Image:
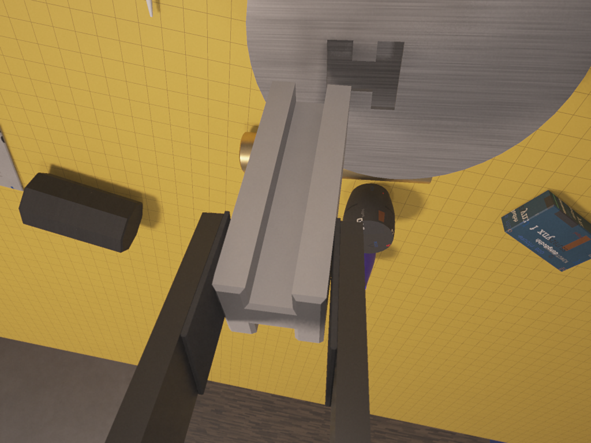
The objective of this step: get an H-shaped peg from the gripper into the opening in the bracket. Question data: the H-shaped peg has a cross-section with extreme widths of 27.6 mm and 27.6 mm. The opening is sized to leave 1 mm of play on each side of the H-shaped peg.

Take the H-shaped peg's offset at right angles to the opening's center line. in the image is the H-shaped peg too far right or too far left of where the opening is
too far left

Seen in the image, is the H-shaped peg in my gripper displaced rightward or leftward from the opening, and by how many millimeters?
Leftward, 17 mm

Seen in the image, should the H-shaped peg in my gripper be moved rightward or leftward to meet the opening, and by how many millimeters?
Rightward, 17 mm

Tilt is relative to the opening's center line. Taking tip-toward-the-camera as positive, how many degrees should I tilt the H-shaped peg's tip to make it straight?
-7 degrees

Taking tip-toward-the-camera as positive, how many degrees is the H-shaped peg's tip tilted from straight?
7 degrees

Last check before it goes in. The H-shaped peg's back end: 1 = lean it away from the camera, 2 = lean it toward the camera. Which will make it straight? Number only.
2

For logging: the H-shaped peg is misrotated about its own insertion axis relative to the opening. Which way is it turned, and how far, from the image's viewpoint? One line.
clockwise 2 degrees

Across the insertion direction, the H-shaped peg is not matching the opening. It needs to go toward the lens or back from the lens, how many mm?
Toward the lens, 3 mm.
